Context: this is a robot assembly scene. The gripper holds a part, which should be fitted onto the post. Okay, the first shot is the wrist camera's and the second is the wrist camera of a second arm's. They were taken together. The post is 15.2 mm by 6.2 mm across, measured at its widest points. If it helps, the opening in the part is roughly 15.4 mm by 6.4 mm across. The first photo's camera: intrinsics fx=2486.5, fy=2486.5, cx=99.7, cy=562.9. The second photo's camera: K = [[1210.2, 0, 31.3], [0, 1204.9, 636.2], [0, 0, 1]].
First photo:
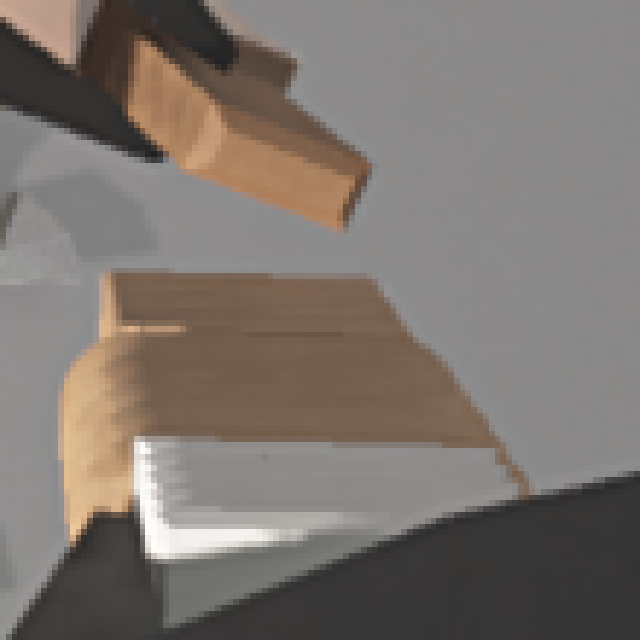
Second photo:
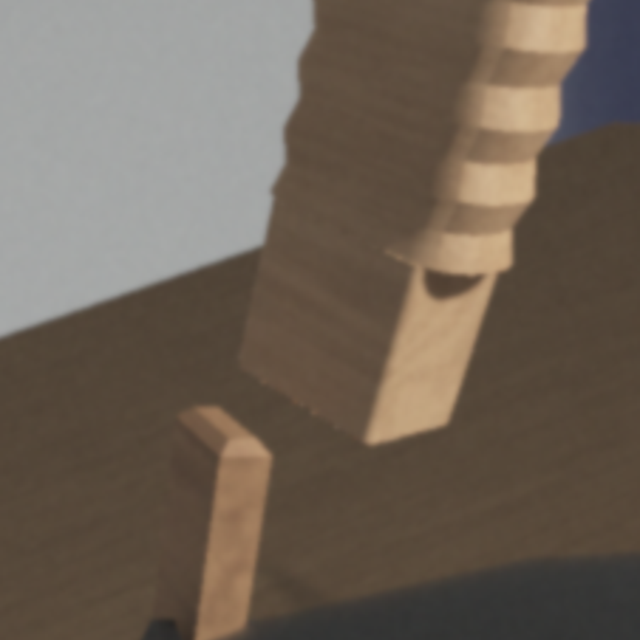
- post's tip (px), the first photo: (283, 171)
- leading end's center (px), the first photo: (236, 355)
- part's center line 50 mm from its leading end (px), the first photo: (306, 541)
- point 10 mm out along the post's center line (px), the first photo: (316, 201)
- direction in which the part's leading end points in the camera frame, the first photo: [-0.04, -0.32, 0.95]
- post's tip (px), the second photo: (223, 422)
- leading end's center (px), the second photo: (339, 394)
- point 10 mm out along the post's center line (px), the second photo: (235, 338)
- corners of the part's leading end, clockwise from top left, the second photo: (234, 365), (315, 348), (450, 425), (366, 447)
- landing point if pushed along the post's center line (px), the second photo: (335, 415)
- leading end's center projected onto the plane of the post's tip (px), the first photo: (228, 346)
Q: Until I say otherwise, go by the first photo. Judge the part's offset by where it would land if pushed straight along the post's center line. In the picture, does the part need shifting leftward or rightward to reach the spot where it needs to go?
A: It needs shifting rightward.
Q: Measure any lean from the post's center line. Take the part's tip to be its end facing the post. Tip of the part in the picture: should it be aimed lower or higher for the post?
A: higher
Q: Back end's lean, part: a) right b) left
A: b
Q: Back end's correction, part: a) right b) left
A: a
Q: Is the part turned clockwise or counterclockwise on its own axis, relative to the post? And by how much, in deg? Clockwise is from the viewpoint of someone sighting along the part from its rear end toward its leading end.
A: counterclockwise, 20°
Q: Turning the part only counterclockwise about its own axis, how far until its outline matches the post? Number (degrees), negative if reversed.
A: -20
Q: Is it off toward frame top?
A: No
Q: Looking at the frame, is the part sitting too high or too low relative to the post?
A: Too low
